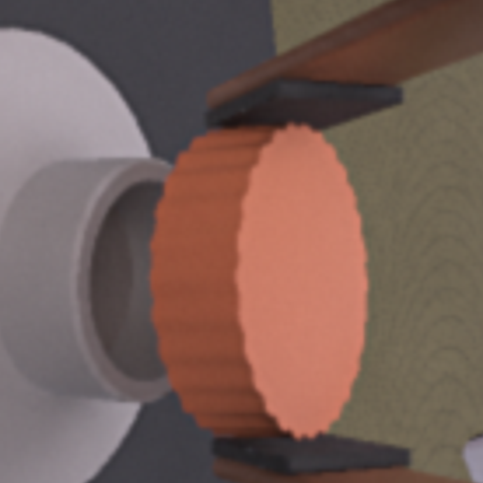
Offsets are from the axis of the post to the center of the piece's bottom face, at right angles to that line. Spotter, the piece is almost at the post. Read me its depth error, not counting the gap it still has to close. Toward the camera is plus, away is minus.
-3 mm
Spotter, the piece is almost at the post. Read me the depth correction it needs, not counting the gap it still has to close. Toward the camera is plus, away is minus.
+3 mm
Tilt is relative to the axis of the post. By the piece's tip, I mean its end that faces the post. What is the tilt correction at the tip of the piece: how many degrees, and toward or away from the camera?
4° away from the camera
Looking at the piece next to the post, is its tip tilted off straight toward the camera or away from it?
Its tip is tilted off toward the camera.
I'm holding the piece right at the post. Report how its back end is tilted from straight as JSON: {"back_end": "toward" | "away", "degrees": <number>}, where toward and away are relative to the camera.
{"back_end": "away", "degrees": 4}
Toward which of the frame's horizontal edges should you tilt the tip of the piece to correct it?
Toward the top edge
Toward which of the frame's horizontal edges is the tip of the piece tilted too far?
Toward the bottom edge
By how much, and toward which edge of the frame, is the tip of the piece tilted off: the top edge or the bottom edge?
4° toward the bottom edge
